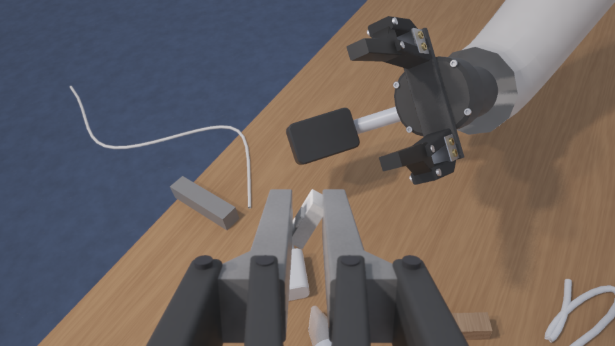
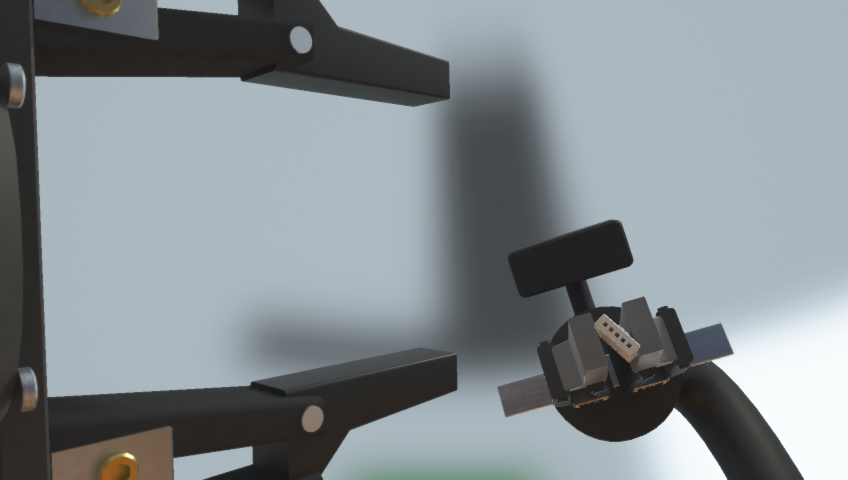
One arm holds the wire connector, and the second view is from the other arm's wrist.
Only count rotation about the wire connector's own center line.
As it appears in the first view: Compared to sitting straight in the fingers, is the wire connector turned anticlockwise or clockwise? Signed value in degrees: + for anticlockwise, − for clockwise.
-30
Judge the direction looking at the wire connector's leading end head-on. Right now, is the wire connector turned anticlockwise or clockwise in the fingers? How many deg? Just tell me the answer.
Anticlockwise, 30°
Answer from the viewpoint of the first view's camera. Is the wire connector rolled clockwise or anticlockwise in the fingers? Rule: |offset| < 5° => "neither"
Clockwise
